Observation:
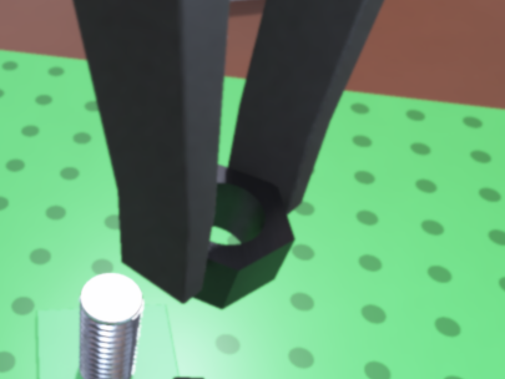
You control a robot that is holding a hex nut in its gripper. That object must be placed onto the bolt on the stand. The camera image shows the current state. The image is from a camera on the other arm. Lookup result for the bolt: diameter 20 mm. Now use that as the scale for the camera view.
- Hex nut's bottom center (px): (208, 254)
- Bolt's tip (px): (111, 296)
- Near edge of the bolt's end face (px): (106, 320)
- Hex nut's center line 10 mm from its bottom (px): (217, 230)
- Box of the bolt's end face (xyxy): [81, 274, 141, 320]
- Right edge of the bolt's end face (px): (140, 301)
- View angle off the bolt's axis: 38°
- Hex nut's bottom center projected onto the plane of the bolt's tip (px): (196, 304)
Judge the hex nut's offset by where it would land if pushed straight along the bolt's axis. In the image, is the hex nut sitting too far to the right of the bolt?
Yes
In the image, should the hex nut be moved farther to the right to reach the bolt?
No
